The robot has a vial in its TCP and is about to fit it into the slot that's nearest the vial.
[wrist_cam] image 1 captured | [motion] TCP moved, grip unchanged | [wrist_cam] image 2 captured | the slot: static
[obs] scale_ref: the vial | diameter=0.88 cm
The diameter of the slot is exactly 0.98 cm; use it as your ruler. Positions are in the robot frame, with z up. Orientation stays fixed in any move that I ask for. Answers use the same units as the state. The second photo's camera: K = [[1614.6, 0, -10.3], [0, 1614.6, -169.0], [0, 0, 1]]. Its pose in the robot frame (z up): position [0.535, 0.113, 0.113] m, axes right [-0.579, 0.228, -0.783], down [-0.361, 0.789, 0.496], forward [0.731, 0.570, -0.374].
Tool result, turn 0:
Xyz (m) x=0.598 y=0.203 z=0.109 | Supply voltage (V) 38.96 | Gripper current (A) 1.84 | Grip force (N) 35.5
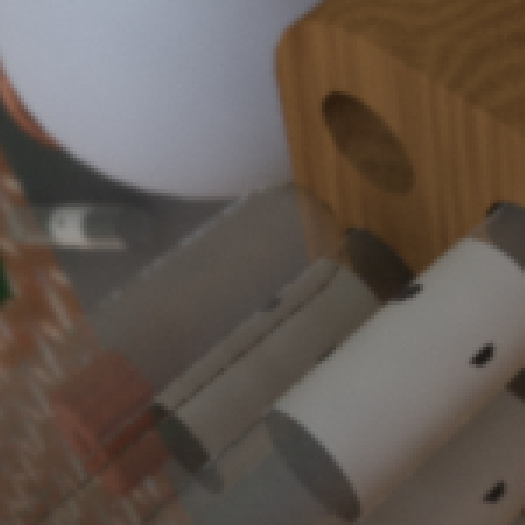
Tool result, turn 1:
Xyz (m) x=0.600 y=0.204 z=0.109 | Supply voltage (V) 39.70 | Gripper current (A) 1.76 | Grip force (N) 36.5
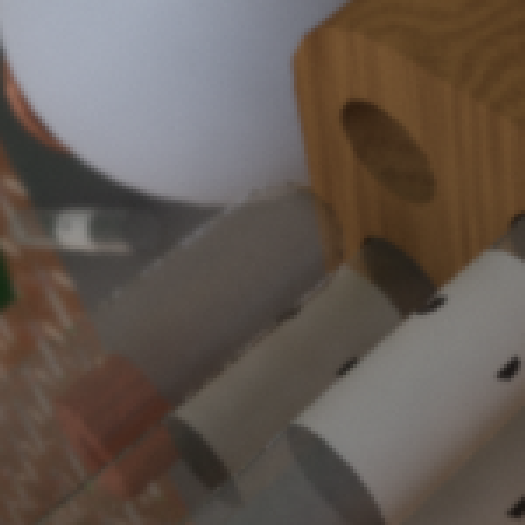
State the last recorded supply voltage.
39.70 V
